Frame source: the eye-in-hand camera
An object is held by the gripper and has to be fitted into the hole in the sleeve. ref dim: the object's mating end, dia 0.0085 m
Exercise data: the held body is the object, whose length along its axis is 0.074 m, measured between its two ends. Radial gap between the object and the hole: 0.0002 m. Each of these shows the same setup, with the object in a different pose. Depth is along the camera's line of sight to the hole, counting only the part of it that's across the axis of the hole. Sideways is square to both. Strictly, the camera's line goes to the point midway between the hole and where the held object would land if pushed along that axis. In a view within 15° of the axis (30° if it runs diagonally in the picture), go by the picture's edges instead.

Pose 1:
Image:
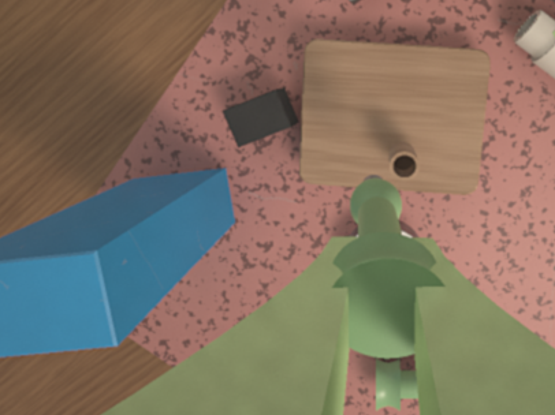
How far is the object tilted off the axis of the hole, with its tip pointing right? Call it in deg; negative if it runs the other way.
-4
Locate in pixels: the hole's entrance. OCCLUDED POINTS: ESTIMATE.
[404, 166]

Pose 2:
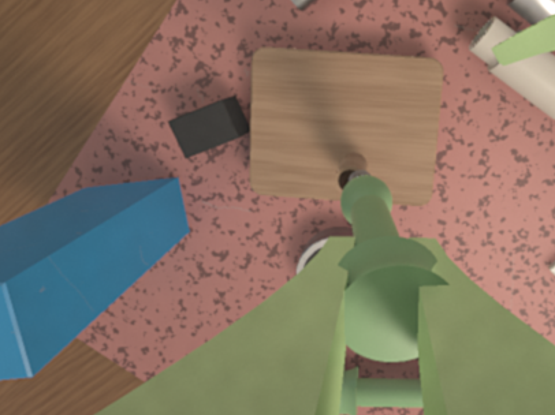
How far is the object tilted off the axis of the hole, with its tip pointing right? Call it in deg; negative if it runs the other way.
-8
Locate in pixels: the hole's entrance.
[349, 181]

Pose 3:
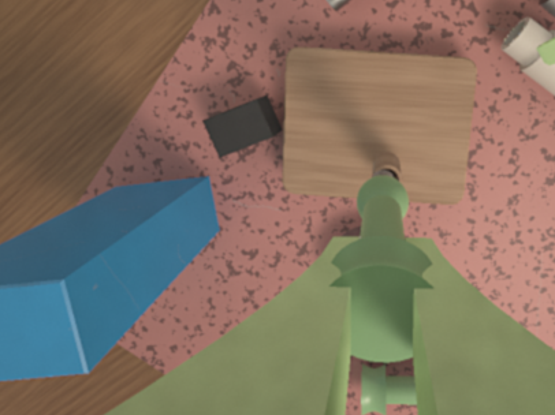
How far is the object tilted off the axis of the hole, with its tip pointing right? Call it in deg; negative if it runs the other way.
0
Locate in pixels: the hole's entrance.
[387, 179]

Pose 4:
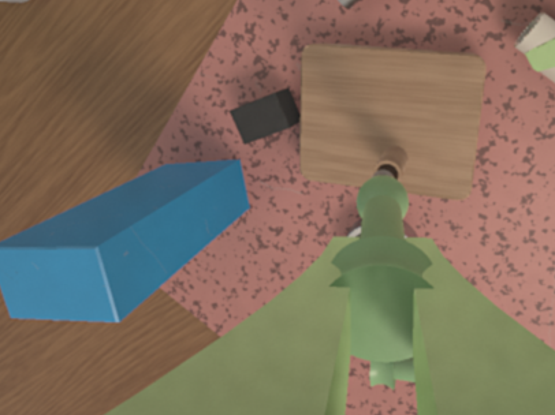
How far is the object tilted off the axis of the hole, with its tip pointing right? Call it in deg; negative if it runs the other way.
-8
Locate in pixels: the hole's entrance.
[387, 174]

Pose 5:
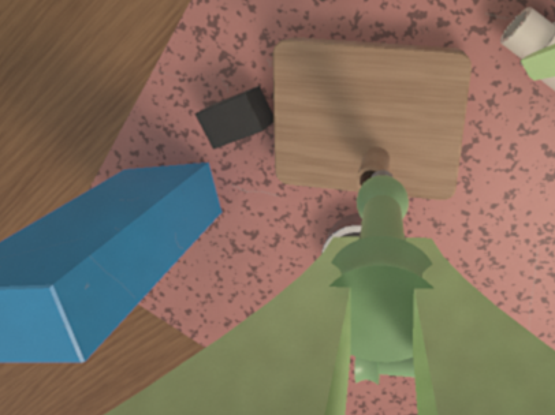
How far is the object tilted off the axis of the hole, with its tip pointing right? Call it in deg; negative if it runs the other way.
-3
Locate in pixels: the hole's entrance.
[371, 181]
